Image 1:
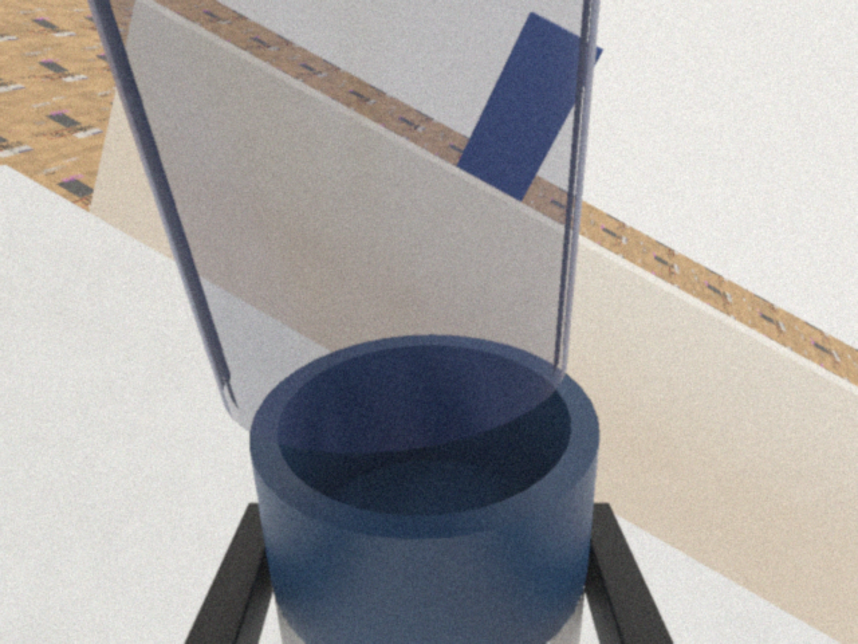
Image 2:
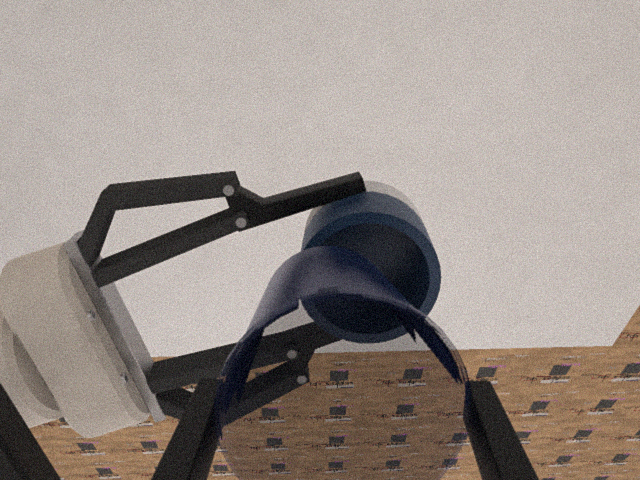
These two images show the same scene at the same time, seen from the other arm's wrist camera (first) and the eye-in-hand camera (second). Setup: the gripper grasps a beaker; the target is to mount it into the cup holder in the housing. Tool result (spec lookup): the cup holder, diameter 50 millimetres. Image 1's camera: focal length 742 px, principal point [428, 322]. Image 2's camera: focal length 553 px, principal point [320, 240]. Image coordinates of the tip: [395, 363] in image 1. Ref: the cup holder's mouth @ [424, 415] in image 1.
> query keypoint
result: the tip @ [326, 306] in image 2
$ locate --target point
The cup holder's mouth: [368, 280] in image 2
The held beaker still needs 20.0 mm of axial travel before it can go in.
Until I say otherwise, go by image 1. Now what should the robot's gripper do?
Swing the beaker's tail end 3° to the right and 7° toward the viewer, pivoting on its tip. Move the beaker 4.1 mm to the right and 16.0 mm away from the viewer. Then guide it straight in.
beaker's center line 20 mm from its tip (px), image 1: [379, 224]
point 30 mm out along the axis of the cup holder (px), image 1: [418, 253]
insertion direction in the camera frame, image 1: [0.03, 0.89, 0.46]
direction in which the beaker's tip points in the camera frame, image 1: [0.09, 0.93, 0.35]
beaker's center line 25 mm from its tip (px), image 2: [331, 334]
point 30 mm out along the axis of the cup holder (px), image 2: [371, 316]
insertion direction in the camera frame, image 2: [0.04, -0.35, 0.94]
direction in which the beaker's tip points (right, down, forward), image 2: [-0.05, -0.26, 0.96]
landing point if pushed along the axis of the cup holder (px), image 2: [328, 283]
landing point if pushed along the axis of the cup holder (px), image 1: [401, 476]
